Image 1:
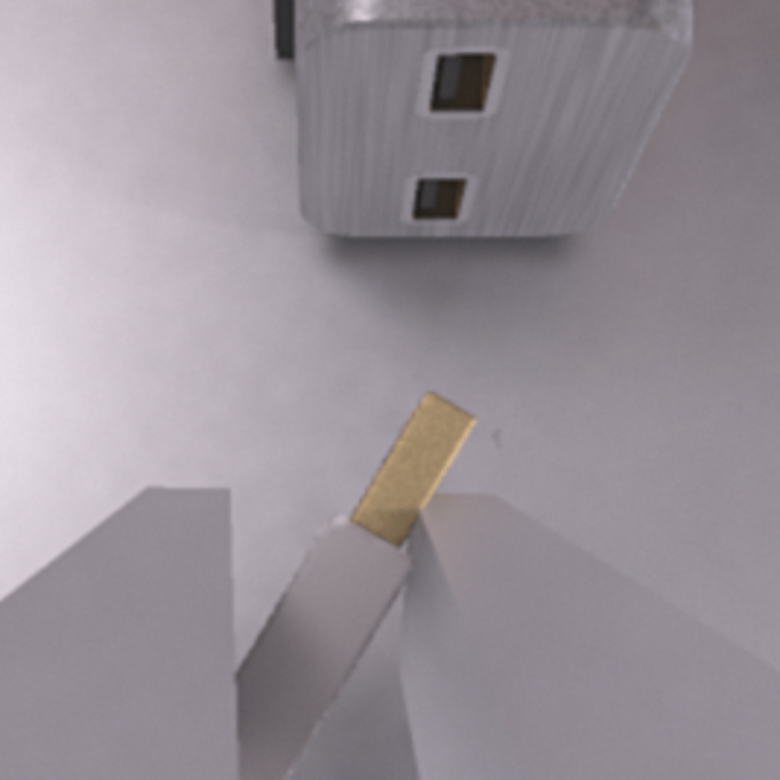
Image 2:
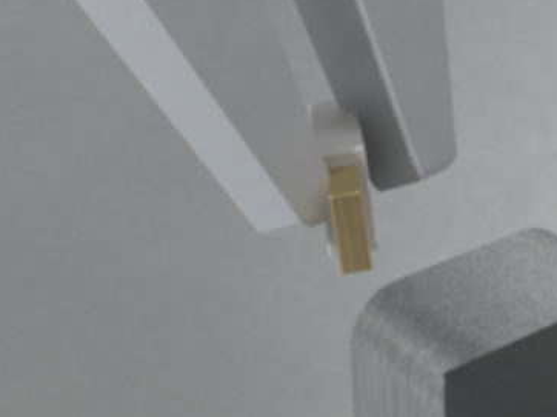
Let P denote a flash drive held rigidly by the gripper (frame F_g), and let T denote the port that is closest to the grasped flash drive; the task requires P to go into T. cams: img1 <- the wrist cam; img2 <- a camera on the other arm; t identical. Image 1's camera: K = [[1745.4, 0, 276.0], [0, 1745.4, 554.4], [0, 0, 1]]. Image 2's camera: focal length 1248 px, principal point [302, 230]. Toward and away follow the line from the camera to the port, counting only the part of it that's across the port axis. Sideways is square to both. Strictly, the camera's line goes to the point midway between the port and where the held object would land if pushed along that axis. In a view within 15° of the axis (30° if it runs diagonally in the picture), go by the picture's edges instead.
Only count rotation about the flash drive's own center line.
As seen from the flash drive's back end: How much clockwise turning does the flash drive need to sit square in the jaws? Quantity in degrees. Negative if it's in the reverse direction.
3
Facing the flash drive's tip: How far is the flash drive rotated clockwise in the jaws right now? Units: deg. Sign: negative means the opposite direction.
3
